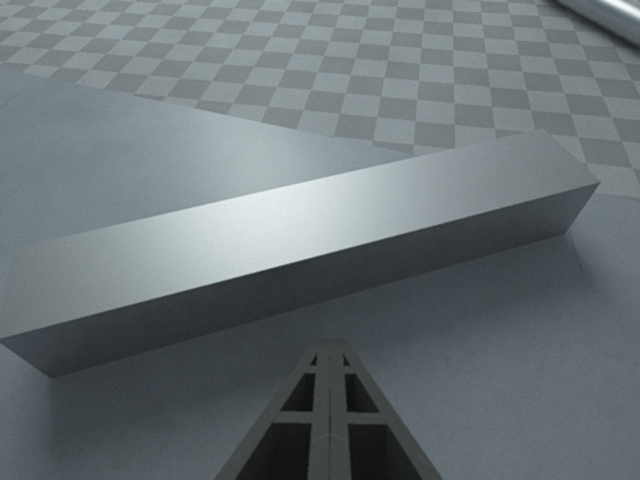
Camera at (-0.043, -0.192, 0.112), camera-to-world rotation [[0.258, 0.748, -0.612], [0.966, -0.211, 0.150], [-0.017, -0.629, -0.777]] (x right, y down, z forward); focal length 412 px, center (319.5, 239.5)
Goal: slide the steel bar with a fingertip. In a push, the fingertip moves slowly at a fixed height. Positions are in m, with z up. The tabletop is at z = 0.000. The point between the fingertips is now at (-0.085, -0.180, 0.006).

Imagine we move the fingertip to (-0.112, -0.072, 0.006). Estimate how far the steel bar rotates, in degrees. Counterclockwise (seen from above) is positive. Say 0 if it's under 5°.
0

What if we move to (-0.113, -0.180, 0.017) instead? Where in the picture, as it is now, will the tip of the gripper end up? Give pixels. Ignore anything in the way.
(303, 255)

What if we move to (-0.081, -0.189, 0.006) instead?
(300, 383)
